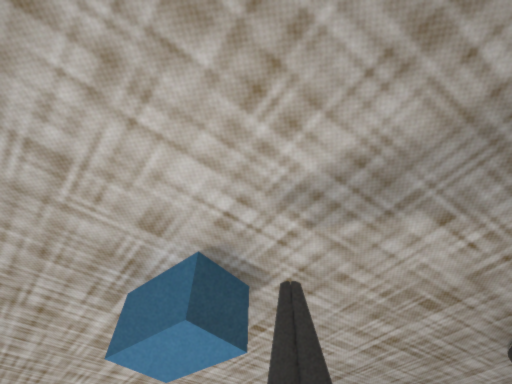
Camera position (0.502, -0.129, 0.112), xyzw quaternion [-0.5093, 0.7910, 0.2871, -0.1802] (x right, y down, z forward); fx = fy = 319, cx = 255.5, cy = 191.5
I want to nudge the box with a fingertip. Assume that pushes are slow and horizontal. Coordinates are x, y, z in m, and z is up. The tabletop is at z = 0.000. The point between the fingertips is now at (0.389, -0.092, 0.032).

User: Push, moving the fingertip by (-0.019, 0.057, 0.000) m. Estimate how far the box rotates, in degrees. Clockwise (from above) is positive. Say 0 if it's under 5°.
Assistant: 0
